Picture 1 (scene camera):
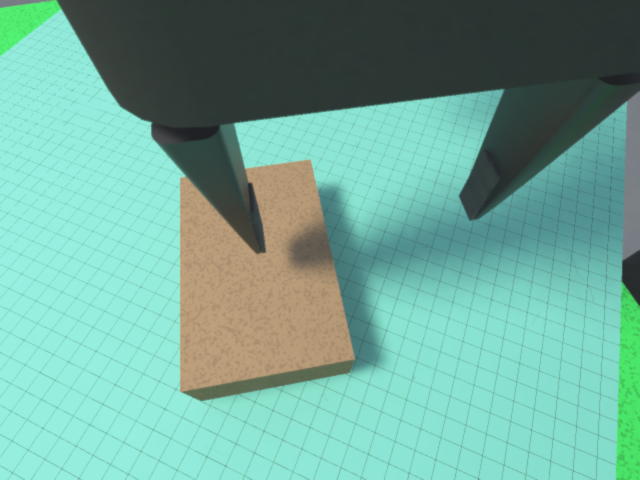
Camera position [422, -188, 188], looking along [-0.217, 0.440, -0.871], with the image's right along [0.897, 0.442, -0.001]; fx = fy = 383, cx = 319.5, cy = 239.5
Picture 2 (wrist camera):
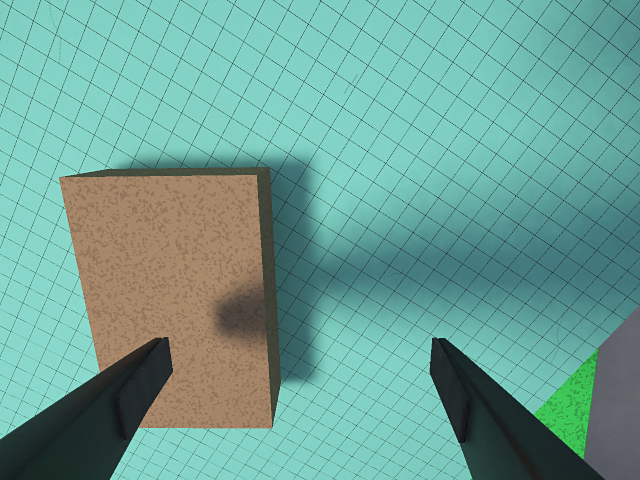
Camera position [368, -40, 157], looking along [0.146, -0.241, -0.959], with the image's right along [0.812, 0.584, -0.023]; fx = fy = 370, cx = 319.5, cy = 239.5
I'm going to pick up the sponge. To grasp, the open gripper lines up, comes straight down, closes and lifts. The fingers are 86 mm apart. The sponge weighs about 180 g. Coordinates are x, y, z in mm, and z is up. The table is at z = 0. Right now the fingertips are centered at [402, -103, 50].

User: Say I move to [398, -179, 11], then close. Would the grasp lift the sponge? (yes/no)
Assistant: no

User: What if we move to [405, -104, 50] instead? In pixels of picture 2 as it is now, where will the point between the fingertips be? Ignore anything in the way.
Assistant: [305, 362]

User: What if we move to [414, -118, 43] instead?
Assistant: [305, 389]

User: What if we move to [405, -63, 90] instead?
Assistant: [411, 339]

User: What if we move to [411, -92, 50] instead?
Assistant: [341, 346]
